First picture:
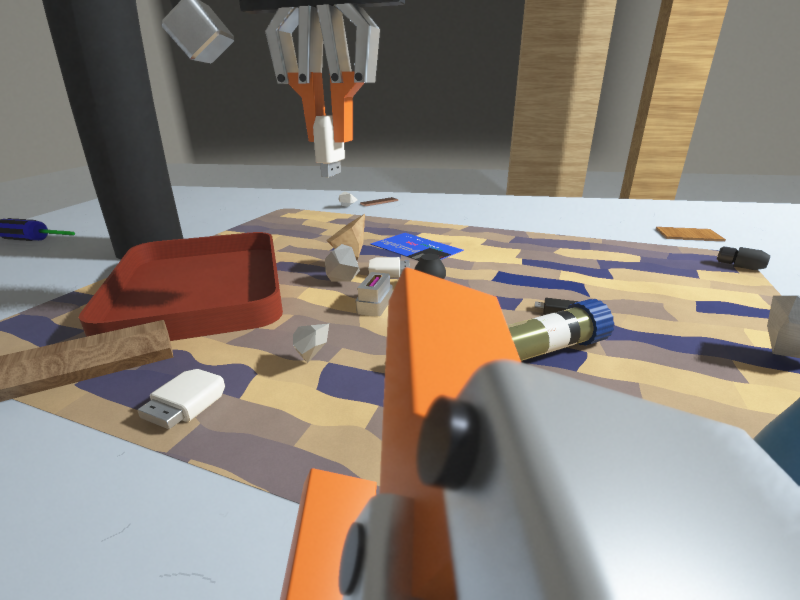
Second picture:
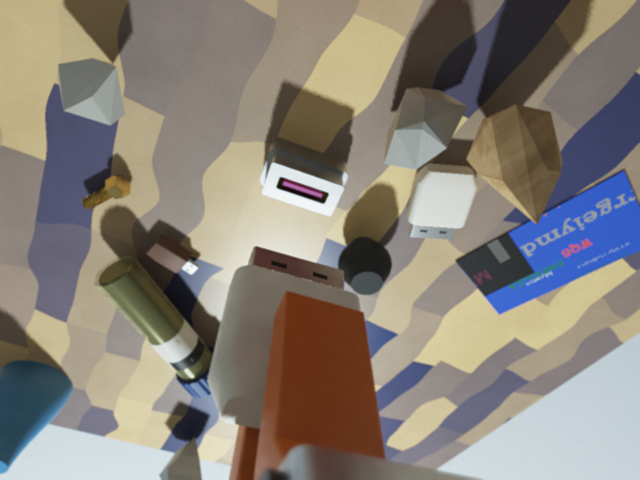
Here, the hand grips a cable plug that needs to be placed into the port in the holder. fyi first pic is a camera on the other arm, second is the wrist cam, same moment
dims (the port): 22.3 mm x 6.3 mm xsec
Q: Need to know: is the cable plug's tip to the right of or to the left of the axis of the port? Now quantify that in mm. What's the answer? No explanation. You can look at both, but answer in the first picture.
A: 26.0 mm left
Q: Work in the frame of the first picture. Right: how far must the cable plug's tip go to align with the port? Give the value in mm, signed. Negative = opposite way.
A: 26.0
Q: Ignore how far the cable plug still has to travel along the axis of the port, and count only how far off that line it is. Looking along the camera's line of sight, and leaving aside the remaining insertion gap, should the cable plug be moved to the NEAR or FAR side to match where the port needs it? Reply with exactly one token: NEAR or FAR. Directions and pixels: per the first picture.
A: NEAR
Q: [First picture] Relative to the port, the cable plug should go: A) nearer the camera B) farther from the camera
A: A
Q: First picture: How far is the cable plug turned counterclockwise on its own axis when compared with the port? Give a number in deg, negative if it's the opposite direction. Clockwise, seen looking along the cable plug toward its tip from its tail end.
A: 0
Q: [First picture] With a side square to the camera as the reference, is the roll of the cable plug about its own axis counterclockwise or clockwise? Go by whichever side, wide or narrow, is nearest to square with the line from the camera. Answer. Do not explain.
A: Clockwise
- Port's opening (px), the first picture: [374, 280]
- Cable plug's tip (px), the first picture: [331, 174]
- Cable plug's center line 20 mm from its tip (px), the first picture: [329, 143]
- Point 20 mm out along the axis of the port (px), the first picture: [373, 255]
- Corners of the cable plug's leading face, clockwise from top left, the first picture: [320, 177], [334, 172], [341, 172], [328, 177]
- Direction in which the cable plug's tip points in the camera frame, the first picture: [-0.01, 0.91, 0.42]
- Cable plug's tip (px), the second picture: [296, 266]
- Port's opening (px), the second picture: [302, 190]
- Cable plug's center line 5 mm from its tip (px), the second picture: [295, 281]
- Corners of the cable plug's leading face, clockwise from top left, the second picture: [254, 244], [344, 269], [335, 286], [247, 262]
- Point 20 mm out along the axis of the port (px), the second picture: [300, 217]
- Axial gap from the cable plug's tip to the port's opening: 78.7 mm
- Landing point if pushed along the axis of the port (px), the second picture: [307, 131]
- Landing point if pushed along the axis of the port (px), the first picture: [339, 280]
